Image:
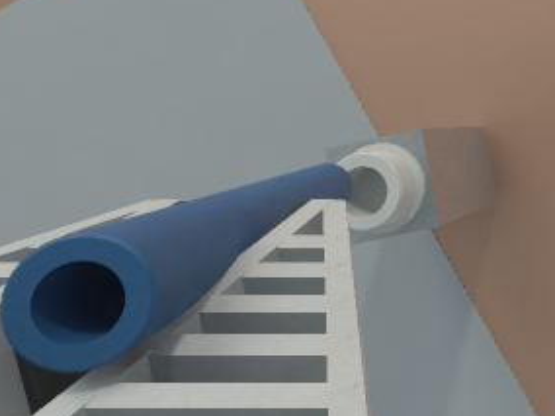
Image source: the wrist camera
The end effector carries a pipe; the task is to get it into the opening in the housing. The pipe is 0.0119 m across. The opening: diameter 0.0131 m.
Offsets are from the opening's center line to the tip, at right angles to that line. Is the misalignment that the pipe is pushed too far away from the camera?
Yes
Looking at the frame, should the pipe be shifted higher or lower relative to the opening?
Lower
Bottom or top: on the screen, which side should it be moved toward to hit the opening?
bottom
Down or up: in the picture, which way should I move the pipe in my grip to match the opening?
down
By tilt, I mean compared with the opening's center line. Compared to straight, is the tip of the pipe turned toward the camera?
No
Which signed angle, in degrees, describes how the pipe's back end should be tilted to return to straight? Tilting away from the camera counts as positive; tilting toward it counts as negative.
+15.0°
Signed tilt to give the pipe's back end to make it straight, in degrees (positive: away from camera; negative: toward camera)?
+15.0°
